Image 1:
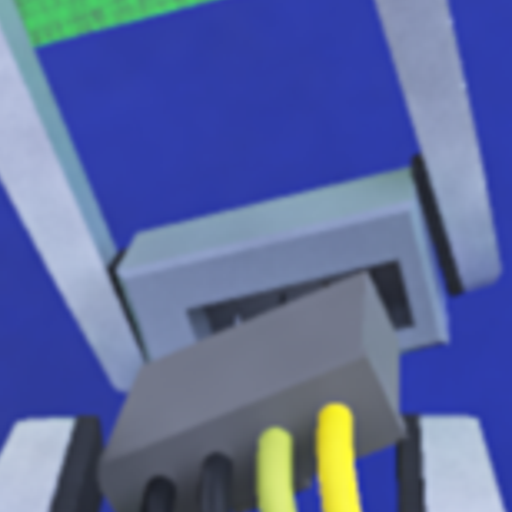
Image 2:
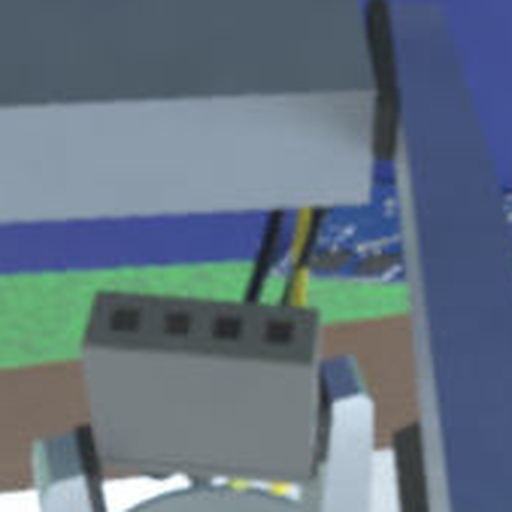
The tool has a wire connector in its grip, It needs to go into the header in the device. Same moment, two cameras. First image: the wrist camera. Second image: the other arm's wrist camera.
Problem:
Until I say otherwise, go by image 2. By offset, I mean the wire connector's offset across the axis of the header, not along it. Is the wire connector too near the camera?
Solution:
Yes
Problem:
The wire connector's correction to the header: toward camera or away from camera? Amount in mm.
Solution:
Away from camera, 6 mm.
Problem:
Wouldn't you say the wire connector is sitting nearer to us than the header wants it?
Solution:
Yes
